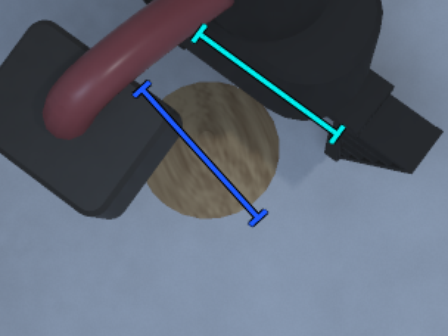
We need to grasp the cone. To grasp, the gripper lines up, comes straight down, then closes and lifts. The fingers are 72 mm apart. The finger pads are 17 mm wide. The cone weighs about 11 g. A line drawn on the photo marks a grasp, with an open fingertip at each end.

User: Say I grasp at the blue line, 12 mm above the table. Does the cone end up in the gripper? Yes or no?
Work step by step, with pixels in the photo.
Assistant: Open fingertips: [141, 89] and [258, 217]
Way in: clear.
The fingers overlap it by 6 mm from their tips.
They meet a corner or a slope.
That's too steep for friction to hold.
Answer: No
